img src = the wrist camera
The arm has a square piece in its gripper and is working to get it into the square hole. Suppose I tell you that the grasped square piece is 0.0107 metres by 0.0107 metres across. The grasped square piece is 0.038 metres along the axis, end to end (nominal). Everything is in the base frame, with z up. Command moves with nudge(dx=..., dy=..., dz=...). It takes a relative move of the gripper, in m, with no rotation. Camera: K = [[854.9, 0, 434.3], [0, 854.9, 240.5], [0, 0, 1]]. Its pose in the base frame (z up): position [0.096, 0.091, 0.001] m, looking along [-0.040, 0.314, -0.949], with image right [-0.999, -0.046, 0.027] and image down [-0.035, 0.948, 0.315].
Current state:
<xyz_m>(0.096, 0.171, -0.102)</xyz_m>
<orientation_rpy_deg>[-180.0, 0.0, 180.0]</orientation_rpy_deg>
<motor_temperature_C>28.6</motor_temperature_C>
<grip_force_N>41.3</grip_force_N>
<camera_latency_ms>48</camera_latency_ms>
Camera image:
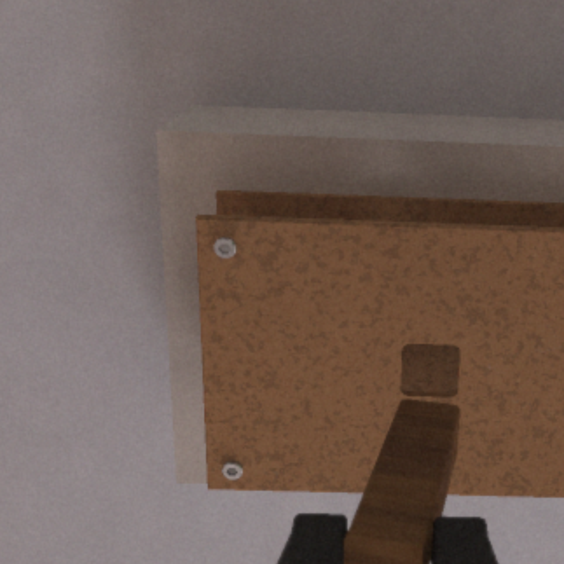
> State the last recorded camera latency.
48 ms
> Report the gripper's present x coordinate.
0.096
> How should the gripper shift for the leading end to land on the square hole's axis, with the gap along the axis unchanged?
nudge(dx=-0.001, dy=-0.001, dz=0.000)
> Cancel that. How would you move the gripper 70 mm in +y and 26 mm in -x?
nudge(dx=-0.026, dy=0.070, dz=0.000)
